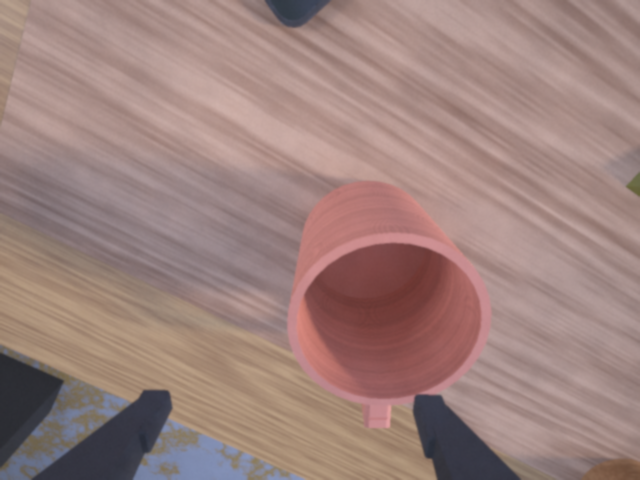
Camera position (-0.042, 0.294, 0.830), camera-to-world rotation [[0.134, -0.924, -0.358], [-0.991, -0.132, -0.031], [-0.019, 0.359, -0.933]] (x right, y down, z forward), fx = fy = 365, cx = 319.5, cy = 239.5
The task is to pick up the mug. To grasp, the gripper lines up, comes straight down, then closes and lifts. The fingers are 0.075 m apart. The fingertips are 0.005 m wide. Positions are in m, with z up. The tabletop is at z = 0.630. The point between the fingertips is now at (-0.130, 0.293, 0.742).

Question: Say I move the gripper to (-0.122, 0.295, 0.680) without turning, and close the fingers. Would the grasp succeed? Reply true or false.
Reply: true

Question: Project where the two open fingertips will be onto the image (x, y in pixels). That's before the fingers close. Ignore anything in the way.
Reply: (220, 282) and (382, 284)

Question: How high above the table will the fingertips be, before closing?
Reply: 0.050 m

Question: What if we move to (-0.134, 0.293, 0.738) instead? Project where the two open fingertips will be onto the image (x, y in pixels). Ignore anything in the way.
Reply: (177, 397) and (407, 401)
